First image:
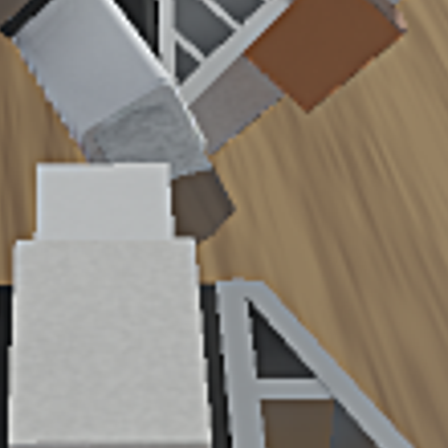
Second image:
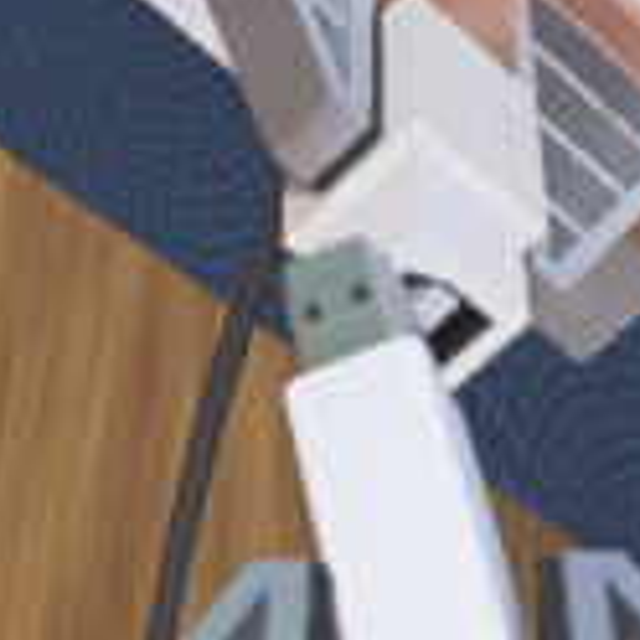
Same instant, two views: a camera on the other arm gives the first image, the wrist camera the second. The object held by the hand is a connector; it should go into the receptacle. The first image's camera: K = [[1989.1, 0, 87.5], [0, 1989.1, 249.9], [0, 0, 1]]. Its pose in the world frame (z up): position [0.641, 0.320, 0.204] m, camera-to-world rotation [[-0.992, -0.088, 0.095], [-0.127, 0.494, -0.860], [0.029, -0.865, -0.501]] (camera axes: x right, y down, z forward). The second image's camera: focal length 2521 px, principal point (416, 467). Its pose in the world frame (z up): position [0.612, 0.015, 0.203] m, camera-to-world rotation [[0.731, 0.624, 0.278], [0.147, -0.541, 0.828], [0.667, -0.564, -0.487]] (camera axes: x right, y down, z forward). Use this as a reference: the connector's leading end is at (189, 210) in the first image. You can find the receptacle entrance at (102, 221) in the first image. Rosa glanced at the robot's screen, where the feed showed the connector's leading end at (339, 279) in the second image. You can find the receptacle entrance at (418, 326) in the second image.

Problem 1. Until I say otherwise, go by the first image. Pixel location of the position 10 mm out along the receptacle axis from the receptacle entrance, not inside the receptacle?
(101, 158)

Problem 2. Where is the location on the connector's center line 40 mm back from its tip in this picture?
(54, 14)

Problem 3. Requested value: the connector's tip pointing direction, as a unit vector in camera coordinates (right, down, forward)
[0.31, 0.52, -0.80]

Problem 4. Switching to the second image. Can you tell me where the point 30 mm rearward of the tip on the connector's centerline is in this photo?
(427, 605)

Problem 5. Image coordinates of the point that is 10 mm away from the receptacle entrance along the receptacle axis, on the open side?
(420, 401)

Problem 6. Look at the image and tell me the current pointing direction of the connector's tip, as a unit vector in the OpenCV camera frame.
[-0.20, -0.73, 0.65]

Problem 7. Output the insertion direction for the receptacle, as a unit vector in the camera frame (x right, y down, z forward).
[-0.02, -0.56, 0.83]

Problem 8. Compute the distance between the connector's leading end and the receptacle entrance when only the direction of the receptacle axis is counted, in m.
0.002 m

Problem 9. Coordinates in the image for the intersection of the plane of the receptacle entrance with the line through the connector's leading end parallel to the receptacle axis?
(339, 266)

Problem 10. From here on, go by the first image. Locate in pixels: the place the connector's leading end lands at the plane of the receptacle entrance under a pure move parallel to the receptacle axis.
(190, 222)

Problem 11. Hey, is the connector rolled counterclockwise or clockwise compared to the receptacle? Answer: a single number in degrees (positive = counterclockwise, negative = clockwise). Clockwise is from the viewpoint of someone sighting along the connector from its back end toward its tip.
-25

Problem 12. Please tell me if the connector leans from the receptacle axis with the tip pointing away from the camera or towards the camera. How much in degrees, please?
towards, 1°

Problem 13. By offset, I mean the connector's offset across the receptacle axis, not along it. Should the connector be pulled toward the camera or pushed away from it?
pulled

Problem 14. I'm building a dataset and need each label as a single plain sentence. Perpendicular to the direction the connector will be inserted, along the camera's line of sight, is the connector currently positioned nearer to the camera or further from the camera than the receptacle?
It is positioned further from the camera.

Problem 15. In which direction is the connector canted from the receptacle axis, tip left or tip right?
right

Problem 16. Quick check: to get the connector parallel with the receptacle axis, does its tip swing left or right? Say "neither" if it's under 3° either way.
left

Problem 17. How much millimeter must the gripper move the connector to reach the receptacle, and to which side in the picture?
8 mm to the left

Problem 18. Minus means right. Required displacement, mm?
8 mm

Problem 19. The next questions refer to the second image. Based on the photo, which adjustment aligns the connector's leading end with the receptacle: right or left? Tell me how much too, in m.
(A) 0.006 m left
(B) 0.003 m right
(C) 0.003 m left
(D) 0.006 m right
D

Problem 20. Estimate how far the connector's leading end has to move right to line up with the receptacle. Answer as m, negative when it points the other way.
0.006
